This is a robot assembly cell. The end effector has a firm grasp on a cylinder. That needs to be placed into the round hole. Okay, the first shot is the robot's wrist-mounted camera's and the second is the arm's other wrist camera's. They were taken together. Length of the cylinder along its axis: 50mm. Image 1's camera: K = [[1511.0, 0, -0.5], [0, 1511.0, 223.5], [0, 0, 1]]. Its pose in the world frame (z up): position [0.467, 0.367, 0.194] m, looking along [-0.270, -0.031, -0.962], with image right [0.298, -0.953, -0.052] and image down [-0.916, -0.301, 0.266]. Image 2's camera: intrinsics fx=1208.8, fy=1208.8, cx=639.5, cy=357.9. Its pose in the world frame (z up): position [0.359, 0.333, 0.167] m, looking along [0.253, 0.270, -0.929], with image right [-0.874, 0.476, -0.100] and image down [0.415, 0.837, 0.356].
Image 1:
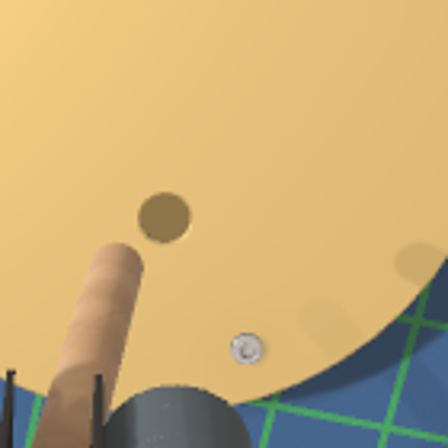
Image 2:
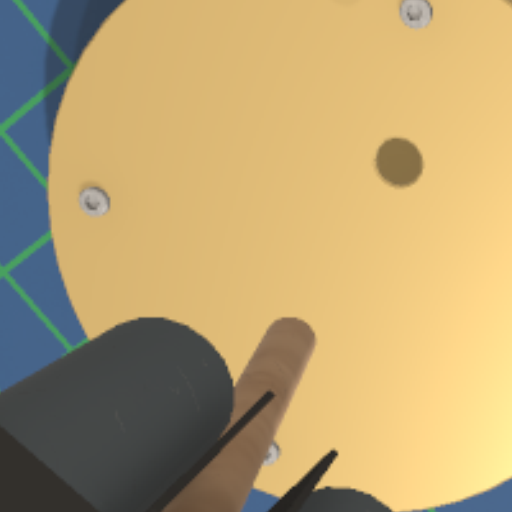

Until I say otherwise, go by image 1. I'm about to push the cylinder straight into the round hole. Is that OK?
No. Swing the cylinder's tail end 8 degrees right and 8 degrees up in the image, pivoting on its leading end. Shift the cylinder 7.5 mm right and 7.2 mm down in the image. Then push it straight in.
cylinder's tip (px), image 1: [116, 266]
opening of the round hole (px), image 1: [165, 219]
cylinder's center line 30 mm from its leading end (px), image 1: [74, 415]
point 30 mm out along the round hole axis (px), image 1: [179, 289]
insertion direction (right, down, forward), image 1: [0.05, -0.27, 0.96]
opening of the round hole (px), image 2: [397, 162]
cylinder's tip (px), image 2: [290, 340]
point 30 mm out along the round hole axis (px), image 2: [325, 214]
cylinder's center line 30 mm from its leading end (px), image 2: [230, 457]
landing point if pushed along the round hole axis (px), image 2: [405, 233]
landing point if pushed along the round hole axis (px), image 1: [109, 165]

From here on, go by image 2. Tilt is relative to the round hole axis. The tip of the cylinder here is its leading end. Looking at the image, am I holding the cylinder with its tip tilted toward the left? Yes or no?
Yes

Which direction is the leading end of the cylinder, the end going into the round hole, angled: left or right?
left
